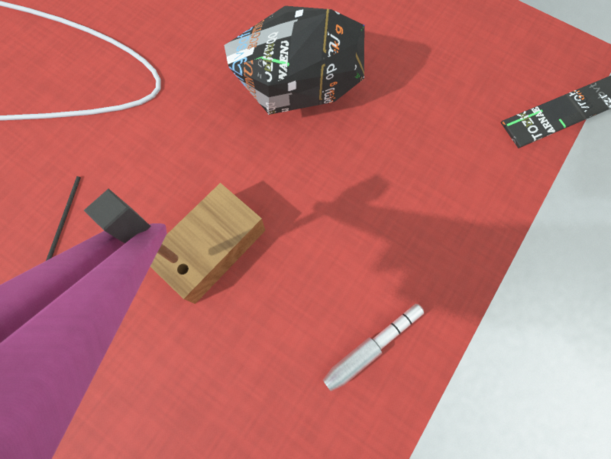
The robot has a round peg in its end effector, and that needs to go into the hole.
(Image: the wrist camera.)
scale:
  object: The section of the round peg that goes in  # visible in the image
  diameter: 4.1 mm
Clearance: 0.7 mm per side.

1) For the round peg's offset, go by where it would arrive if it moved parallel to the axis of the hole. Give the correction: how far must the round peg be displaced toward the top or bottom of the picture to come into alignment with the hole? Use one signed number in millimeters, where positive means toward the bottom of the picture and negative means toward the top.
+2 mm
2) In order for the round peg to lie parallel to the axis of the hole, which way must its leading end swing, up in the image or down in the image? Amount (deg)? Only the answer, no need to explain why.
0°
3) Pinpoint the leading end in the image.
[173, 258]
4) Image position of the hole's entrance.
[182, 269]
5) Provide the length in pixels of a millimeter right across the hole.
2.1
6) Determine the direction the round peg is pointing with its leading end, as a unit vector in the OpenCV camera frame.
[-0.01, 0.30, 0.95]
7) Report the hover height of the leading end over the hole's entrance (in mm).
14
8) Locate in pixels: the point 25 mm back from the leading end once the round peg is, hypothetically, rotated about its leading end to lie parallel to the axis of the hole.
[152, 243]
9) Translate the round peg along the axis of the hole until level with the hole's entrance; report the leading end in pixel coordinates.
[183, 265]
